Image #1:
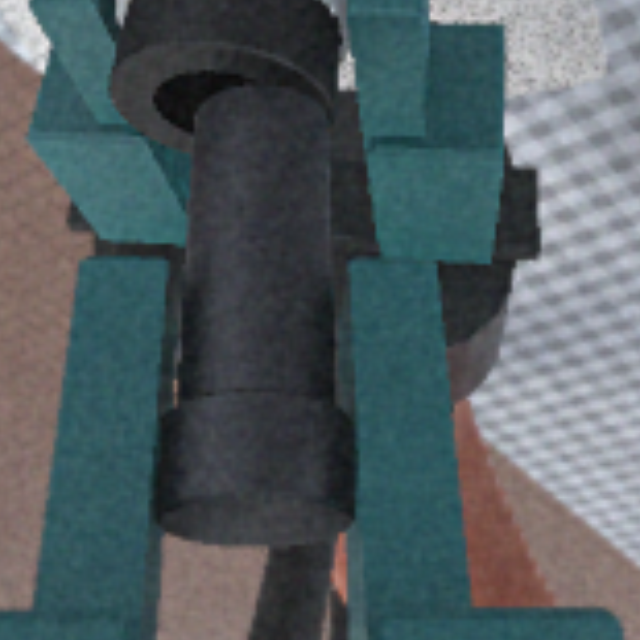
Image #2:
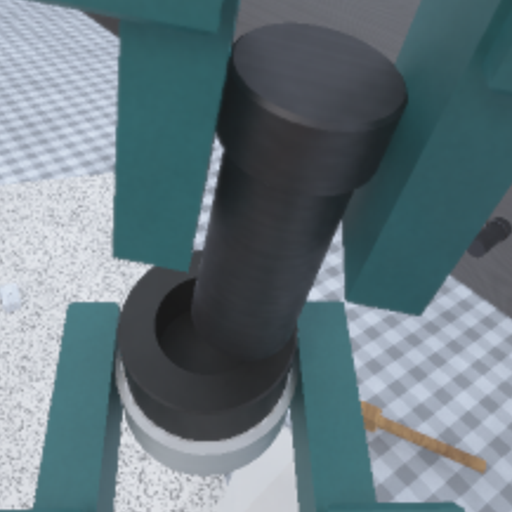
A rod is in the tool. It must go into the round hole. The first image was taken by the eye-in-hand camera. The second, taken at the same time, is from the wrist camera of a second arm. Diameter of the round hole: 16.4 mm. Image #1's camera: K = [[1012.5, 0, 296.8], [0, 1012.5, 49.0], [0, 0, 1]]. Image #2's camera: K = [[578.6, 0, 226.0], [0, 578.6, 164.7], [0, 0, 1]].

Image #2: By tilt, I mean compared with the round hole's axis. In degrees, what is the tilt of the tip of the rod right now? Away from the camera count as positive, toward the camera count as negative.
-4°
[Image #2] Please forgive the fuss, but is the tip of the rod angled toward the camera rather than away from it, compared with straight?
Yes
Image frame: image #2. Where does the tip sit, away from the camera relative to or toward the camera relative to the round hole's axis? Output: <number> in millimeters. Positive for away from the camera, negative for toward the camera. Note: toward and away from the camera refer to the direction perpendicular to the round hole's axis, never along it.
0.9
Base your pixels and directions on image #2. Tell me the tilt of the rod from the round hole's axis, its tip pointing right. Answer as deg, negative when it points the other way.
-6
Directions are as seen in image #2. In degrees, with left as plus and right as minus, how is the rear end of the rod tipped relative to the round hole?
-6°
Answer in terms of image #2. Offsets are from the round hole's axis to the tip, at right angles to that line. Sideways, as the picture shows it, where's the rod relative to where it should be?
Too far right
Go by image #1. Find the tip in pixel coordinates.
(260, 124)
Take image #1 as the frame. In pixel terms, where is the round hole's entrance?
(221, 108)
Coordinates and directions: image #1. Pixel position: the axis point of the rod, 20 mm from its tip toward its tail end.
(258, 282)
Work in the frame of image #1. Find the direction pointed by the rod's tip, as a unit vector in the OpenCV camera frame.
[-0.01, -0.78, 0.62]
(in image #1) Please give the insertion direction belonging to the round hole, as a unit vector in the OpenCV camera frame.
[0.10, -0.82, 0.56]
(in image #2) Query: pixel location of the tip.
(243, 312)
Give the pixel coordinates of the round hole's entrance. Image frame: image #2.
(208, 322)
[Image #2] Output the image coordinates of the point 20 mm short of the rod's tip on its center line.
(270, 224)
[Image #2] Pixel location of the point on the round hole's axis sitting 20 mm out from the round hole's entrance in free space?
(211, 245)
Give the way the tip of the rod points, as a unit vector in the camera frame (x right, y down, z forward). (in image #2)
[-0.15, 0.72, 0.67]
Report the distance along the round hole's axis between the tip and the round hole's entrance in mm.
2.2 mm
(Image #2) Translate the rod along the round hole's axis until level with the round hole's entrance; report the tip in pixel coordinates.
(242, 319)
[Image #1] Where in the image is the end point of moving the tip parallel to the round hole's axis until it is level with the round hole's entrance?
(263, 107)
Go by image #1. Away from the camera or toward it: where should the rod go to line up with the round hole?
Away from it
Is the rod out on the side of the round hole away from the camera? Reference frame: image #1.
No
